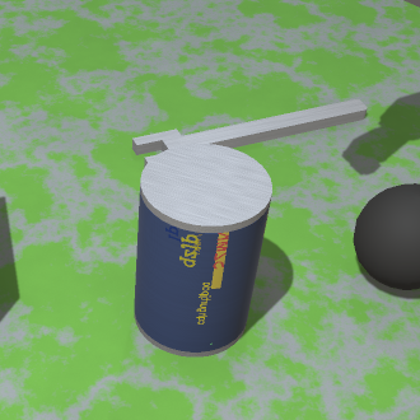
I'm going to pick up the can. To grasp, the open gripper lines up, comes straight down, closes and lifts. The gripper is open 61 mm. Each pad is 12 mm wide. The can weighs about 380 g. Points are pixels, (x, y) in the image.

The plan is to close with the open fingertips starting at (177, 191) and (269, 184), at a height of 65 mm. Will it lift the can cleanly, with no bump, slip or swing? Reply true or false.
false
